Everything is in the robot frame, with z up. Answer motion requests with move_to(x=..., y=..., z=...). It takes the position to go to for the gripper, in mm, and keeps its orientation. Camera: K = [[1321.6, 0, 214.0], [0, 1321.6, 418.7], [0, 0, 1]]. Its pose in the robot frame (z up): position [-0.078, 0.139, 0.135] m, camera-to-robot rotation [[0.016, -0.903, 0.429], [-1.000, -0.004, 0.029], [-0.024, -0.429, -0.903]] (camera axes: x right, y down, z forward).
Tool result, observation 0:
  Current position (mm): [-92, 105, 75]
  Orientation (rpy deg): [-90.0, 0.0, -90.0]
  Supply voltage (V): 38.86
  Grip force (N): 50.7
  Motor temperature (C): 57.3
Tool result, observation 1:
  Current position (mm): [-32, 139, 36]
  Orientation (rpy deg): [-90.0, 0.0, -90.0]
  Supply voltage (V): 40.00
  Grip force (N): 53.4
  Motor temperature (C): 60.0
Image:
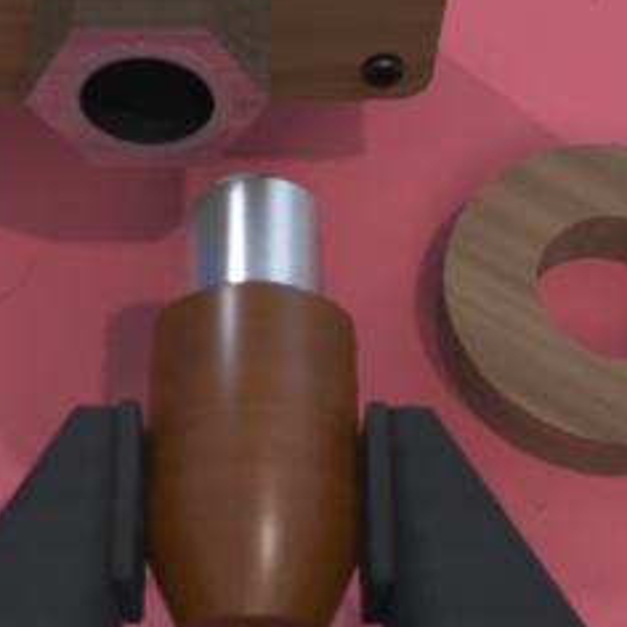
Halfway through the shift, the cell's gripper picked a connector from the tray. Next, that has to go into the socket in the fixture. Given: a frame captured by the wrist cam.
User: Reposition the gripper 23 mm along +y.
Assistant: move_to(x=-32, y=162, z=36)
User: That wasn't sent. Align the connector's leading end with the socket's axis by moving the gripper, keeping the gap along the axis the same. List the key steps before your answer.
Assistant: Now at [-32, 139, 36]
Move by [0, 10, -1]
x: -32 + 0 = -32
y: 139 + 10 = 149
z: 36 - 1 = 35
Answer: move_to(x=-32, y=149, z=35)
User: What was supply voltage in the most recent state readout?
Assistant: 40.00 V
